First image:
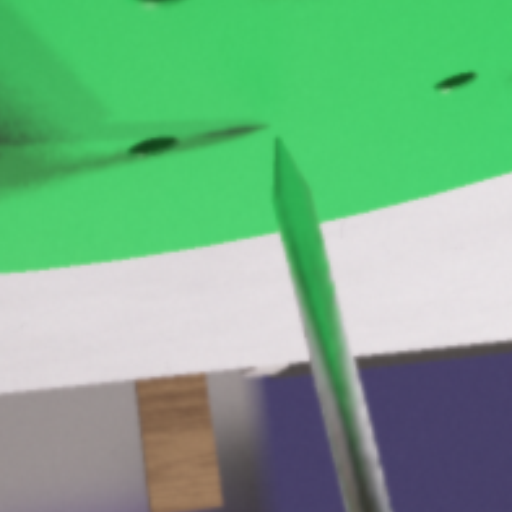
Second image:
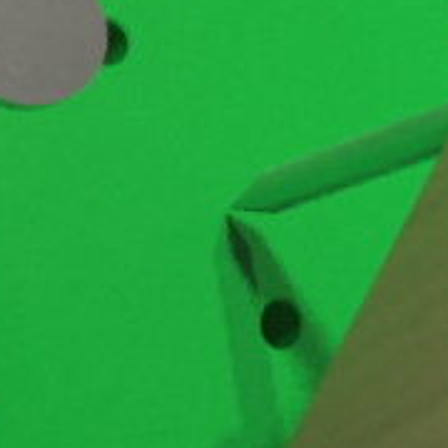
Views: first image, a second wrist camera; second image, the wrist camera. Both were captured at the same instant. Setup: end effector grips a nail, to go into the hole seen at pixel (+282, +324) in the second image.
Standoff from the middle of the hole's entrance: 1.3 mm

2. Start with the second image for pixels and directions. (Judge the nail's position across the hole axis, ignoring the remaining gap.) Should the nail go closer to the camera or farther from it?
Farther
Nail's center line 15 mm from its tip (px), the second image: [333, 169]

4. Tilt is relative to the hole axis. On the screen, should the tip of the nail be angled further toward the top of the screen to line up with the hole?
No

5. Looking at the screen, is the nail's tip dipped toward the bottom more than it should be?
No
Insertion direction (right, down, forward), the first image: [-0.30, -0.94, 0.14]
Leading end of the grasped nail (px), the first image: [277, 137]
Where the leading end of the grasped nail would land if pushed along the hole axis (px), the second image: [224, 210]
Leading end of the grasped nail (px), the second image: [232, 206]
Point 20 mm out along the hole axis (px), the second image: [419, 274]
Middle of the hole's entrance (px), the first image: [153, 147]
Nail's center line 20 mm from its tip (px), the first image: [323, 326]
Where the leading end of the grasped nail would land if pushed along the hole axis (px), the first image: [274, 125]

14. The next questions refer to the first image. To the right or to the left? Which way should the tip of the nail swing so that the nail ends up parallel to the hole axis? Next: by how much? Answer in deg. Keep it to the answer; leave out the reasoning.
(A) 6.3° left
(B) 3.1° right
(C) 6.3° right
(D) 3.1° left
D
